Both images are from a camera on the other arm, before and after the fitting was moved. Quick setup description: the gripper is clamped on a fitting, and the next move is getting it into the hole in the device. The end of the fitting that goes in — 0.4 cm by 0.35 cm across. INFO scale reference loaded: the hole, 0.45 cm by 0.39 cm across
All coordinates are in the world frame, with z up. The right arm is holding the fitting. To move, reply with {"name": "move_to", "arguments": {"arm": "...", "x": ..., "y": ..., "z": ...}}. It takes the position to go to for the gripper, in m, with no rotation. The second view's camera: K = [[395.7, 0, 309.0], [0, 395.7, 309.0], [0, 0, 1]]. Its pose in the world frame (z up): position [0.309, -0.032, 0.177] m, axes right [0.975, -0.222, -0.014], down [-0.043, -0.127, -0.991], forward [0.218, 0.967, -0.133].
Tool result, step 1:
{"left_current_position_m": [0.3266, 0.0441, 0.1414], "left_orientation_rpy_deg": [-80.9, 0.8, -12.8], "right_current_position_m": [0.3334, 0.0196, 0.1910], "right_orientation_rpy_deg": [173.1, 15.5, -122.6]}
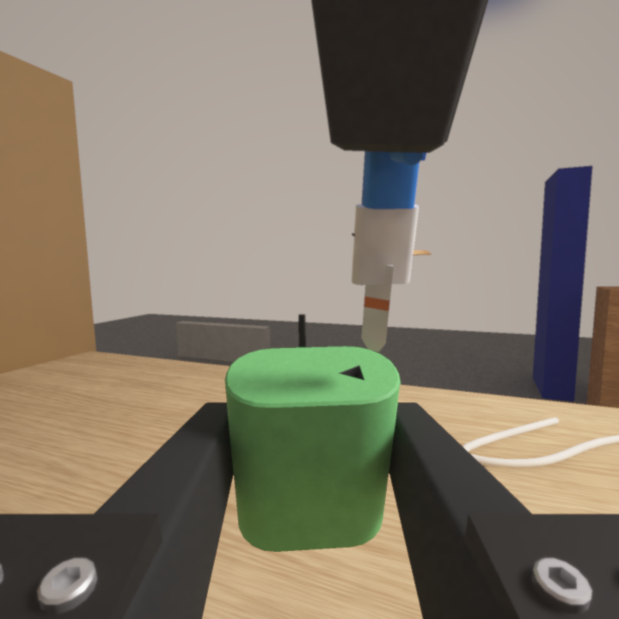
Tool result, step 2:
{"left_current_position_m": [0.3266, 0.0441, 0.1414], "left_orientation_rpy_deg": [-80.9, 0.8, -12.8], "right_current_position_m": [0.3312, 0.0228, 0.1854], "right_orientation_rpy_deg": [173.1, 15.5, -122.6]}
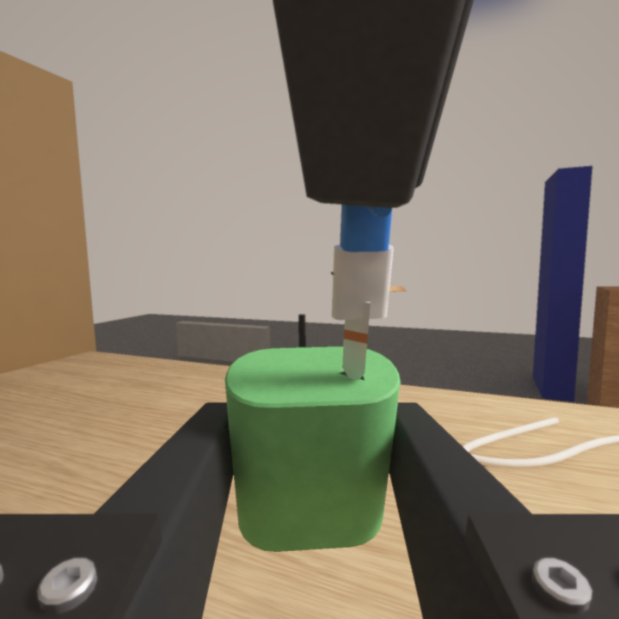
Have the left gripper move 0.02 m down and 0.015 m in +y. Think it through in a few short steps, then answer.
Now at [0.3266, 0.0441, 0.1414]
Move by [0.0000, 0.0150, -0.0200]
x: 0.3266 + 0.0000 = 0.3266
y: 0.0441 + 0.0150 = 0.0591
z: 0.1414 - 0.0200 = 0.1214
Answer: {"name": "move_to", "arguments": {"arm": "left", "x": 0.3266, "y": 0.0591, "z": 0.1214}}
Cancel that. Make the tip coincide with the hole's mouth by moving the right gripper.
{"name": "move_to", "arguments": {"arm": "right", "x": 0.3317, "y": 0.0245, "z": 0.1858}}
